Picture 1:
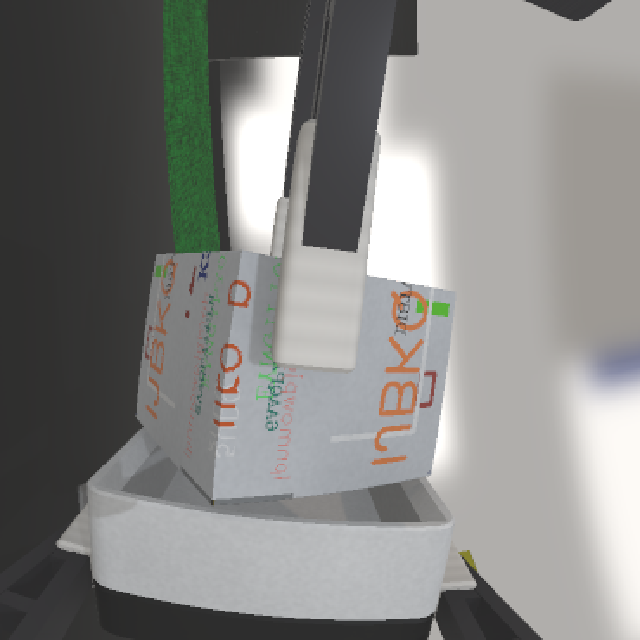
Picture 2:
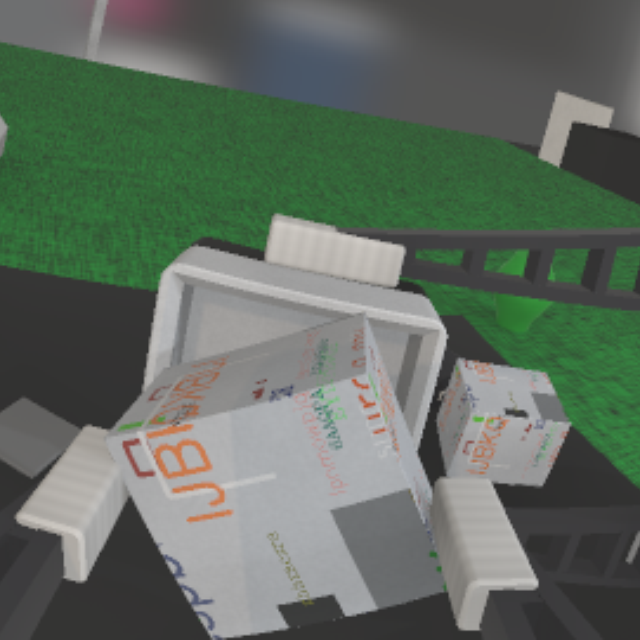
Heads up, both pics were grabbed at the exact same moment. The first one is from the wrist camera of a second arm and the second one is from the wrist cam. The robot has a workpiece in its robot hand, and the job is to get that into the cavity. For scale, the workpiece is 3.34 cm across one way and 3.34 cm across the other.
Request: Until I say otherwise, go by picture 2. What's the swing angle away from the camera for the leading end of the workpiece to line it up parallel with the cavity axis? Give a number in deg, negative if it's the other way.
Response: -2

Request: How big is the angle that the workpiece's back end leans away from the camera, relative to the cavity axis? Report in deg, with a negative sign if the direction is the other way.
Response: -2

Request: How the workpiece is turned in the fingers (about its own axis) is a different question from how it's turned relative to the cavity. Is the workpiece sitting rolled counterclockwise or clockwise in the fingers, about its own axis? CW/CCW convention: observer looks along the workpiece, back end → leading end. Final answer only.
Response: counterclockwise

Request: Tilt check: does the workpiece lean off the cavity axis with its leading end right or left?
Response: right

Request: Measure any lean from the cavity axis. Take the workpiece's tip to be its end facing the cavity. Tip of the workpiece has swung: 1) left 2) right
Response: 2

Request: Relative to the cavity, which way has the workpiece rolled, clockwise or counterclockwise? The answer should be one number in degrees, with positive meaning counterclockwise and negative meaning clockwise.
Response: 31

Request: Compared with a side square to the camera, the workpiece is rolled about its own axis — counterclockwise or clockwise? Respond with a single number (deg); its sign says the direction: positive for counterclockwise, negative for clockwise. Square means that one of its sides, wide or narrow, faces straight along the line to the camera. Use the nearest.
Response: 31

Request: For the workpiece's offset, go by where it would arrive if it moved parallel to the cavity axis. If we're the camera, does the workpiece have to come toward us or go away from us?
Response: toward us

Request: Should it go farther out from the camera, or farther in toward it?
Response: Farther in toward the camera, 0.8 mm.
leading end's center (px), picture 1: (272, 451)
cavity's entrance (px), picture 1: (275, 453)
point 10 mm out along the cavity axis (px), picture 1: (281, 393)
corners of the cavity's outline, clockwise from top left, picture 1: (181, 406), (376, 427), (427, 514), (115, 482)
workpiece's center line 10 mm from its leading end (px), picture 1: (279, 388)
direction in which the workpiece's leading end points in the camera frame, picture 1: [-0.13, 0.98, -0.17]
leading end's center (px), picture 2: (298, 435)
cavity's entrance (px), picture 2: (280, 424)
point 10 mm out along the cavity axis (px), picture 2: (275, 453)
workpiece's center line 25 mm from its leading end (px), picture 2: (281, 517)
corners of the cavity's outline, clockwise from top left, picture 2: (181, 286), (425, 339), (372, 535), (150, 490)
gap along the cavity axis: 0.15 cm
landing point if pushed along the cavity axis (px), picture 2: (299, 431)
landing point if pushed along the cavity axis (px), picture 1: (271, 460)

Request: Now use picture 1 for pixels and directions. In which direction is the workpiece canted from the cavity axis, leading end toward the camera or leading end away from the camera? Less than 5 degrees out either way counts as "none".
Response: none

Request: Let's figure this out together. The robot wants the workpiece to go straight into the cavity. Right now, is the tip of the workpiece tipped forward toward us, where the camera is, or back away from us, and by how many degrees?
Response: Forward toward us, 3 degrees.
